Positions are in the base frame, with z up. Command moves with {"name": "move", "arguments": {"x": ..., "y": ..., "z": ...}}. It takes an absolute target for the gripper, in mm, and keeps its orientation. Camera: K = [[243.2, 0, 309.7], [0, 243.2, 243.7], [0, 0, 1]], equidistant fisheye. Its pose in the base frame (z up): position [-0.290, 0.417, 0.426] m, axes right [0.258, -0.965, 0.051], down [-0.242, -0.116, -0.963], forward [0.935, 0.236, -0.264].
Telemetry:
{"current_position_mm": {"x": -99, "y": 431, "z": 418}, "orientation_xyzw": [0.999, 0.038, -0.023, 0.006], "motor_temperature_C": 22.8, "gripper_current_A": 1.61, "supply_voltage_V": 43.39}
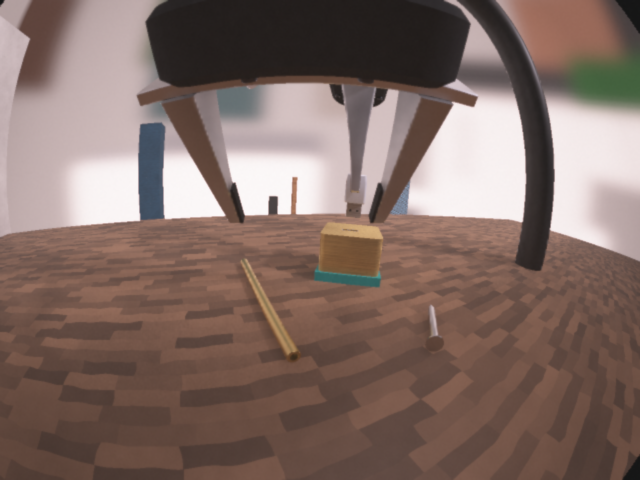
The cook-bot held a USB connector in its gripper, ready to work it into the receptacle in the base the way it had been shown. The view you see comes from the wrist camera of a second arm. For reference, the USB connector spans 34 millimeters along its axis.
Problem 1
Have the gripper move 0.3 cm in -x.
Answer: {"name": "move", "arguments": {"x": -102, "y": 431, "z": 418}}
